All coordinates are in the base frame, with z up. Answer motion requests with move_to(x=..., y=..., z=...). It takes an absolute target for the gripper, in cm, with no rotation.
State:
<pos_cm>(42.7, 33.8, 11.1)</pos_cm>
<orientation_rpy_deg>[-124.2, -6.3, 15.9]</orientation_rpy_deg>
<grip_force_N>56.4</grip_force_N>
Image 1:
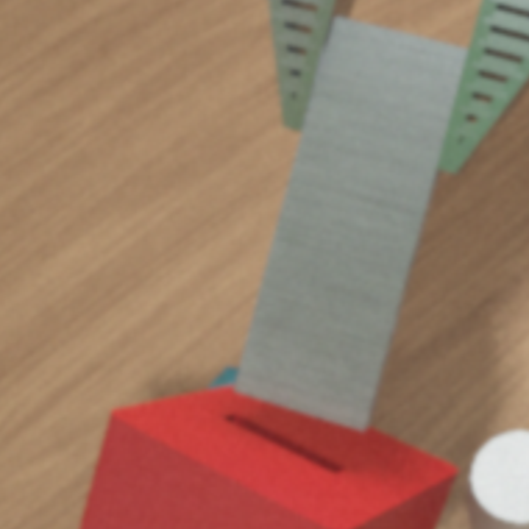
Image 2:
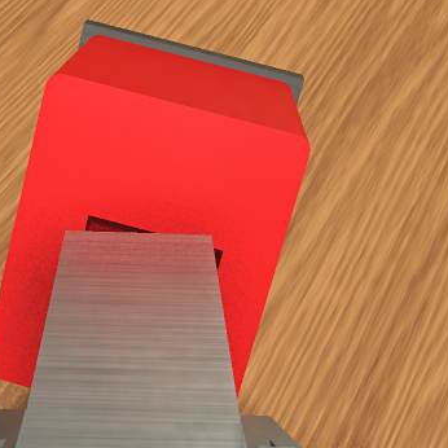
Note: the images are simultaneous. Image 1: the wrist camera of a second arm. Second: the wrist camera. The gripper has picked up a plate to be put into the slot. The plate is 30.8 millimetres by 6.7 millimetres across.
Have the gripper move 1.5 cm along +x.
move_to(x=44.2, y=33.8, z=11.1)
